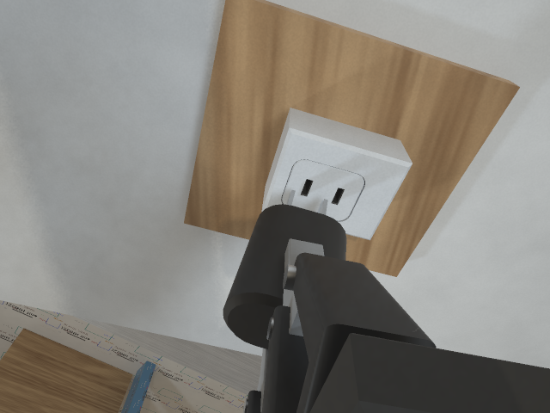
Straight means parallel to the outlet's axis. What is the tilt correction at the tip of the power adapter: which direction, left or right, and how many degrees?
Left, 7.9°

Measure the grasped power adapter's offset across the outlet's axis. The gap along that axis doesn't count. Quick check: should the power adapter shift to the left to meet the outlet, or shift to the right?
It should shift to the right.

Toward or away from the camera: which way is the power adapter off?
Away from the camera

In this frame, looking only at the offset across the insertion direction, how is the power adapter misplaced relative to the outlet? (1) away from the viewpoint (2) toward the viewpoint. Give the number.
1

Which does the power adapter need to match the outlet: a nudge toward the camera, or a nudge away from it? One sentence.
It needs a nudge toward the camera.

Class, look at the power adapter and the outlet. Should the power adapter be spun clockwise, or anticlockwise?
clockwise

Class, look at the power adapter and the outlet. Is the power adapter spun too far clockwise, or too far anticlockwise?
anticlockwise
